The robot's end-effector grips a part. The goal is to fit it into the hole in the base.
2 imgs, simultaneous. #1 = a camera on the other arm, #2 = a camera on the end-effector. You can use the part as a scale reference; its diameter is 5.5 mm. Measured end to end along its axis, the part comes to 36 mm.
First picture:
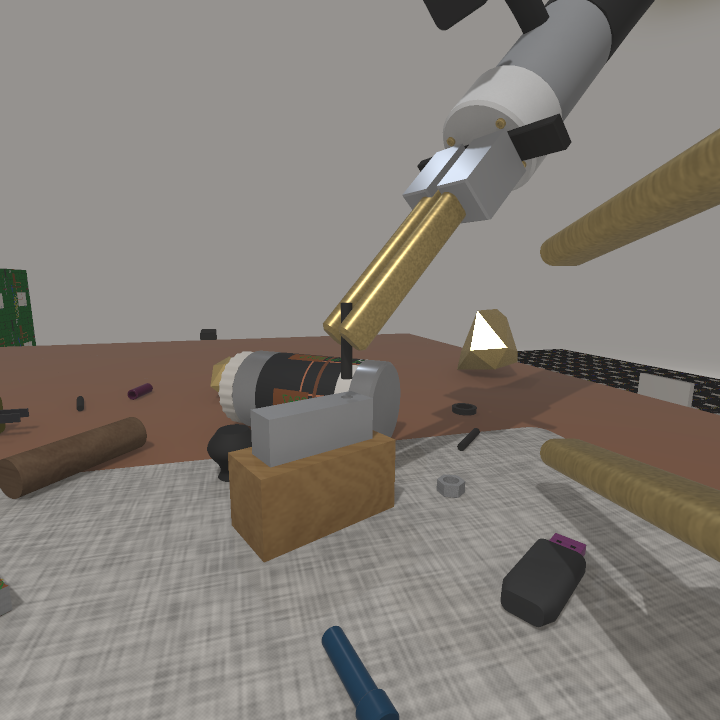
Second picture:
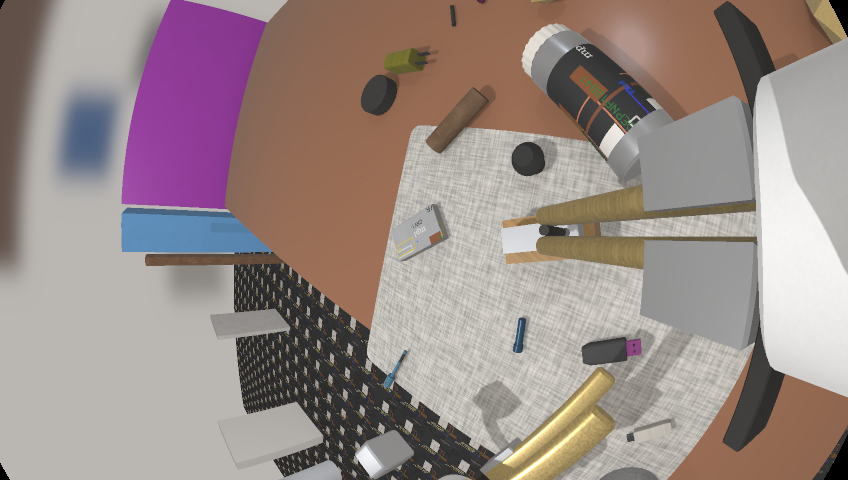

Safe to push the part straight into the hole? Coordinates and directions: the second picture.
Yes. It's lined up and straight, so slide it straight in.
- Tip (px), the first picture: (346, 378)
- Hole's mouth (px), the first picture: (346, 396)
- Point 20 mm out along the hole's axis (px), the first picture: (346, 356)
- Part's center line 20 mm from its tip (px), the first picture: (346, 336)
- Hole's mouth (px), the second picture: (565, 232)
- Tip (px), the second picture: (561, 232)
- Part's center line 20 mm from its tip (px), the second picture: (552, 231)
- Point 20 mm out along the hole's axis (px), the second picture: (557, 231)
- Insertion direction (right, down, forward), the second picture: [0.68, 0.02, 0.74]
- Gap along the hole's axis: 9 mm
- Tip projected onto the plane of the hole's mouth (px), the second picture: (565, 232)
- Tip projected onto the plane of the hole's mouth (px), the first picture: (346, 396)
